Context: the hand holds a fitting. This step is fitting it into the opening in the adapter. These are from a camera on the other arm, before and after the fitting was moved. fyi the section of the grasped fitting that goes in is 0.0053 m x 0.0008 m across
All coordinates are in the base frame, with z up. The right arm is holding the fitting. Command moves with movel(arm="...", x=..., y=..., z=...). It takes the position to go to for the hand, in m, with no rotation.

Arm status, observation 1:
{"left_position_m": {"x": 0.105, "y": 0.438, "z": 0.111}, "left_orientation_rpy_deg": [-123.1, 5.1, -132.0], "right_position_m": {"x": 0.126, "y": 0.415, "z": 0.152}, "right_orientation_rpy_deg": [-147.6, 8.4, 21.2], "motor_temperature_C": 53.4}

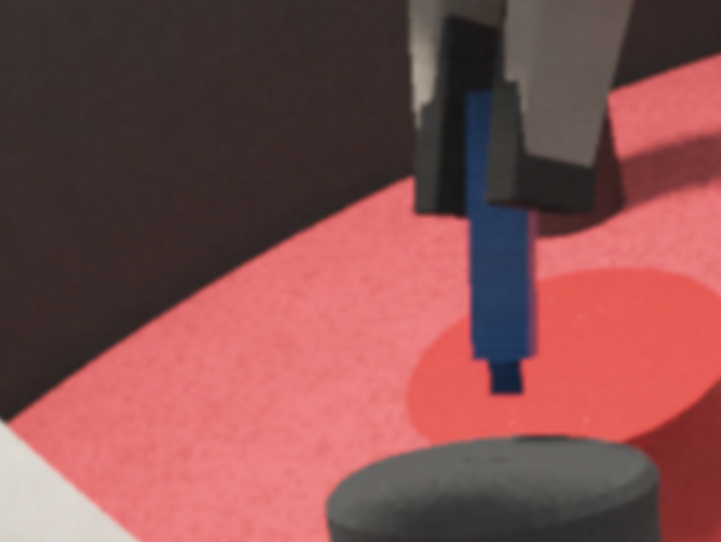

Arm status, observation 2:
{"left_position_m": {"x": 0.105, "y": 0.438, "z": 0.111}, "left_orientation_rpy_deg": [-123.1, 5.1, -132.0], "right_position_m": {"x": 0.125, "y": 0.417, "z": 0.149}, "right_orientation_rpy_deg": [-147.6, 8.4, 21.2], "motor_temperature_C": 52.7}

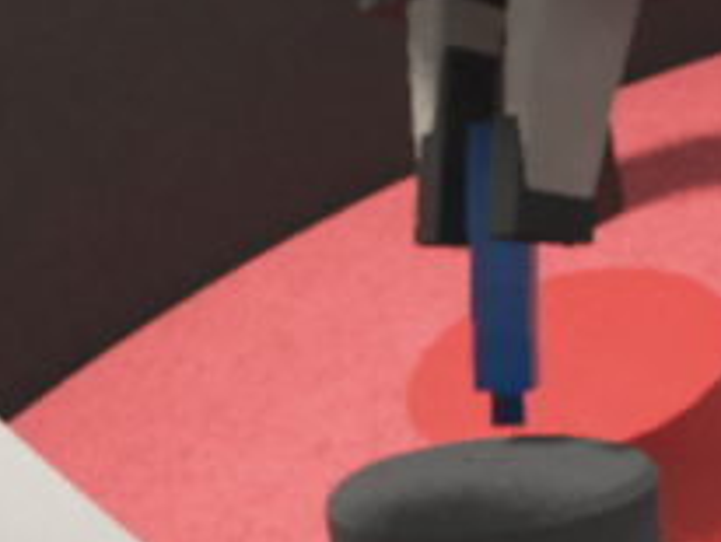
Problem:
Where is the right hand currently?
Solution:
{"x": 0.125, "y": 0.417, "z": 0.149}
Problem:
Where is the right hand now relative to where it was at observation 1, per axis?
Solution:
{"x": -0.001, "y": 0.002, "z": -0.003}
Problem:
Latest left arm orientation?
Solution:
[-123.1, 5.1, -132.0]
